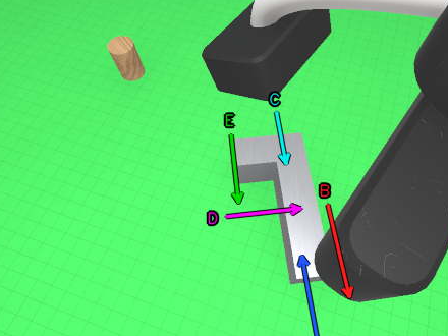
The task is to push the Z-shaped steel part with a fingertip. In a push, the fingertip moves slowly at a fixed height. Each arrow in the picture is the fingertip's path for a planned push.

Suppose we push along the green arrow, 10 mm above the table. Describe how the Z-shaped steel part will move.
It slides, and turns counterclockwise by about 25° (seen from above).
